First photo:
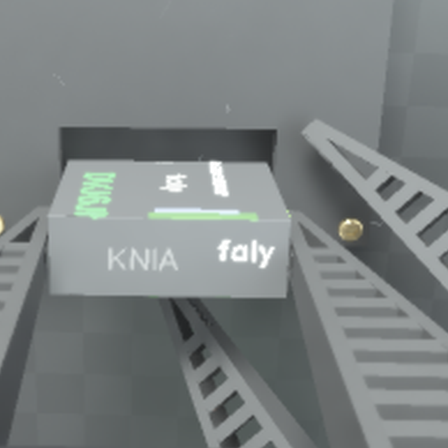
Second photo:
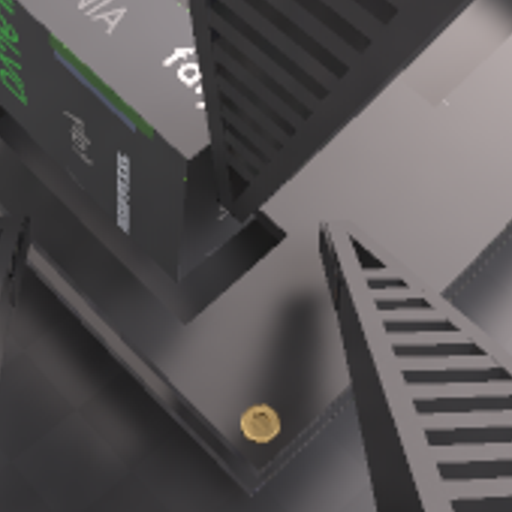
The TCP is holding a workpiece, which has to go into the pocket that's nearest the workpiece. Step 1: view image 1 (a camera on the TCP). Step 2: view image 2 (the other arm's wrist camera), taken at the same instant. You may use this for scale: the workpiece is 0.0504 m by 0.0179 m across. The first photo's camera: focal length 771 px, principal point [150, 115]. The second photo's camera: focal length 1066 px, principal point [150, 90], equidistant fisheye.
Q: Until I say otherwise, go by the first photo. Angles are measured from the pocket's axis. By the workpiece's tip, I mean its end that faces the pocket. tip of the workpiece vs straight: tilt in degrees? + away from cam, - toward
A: +3.2°
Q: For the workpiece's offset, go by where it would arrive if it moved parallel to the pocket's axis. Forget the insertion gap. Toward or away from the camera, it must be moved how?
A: Toward the camera
